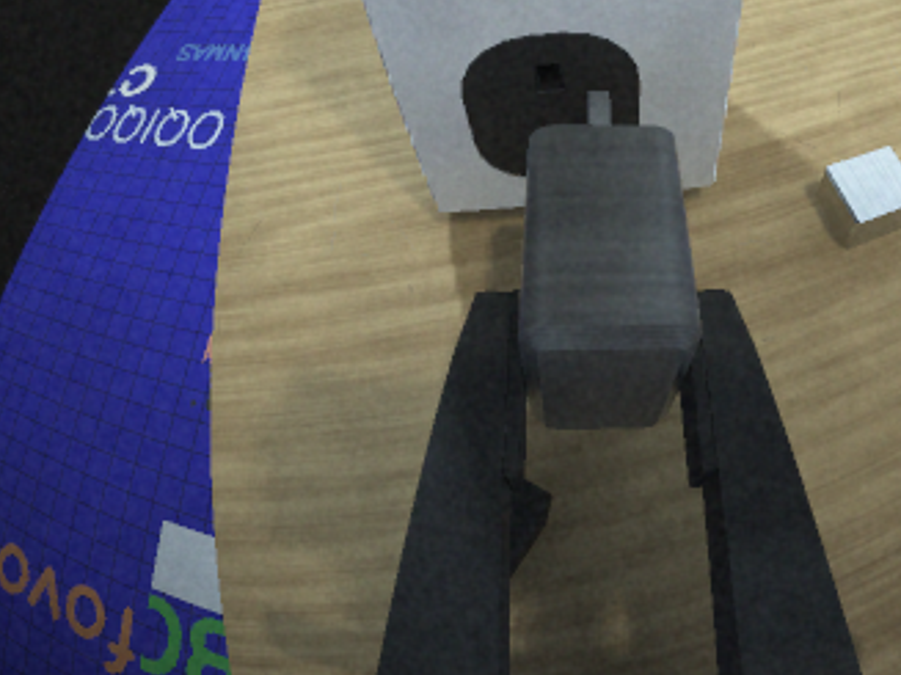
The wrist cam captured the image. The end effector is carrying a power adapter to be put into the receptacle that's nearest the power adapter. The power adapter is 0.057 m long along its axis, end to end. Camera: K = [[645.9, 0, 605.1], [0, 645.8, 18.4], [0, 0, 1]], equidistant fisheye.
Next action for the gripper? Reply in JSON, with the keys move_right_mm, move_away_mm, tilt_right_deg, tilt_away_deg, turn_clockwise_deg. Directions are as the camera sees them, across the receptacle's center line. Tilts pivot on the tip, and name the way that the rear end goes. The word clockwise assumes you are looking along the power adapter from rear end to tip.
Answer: {"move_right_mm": -8.5, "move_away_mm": -3.4, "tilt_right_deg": 5, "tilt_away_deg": 2, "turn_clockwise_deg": -4}

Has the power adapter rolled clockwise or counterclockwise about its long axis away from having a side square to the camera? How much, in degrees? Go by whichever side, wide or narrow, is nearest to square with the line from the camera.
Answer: Clockwise, 3.2 deg
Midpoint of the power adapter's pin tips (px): [596, 136]
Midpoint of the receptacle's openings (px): [553, 114]
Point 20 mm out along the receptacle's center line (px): [560, 190]
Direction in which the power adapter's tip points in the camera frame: [-0.03, -0.61, 0.79]
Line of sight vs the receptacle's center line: 48.2 deg
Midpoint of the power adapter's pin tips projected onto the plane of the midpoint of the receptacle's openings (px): [594, 120]
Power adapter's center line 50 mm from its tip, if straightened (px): [629, 358]
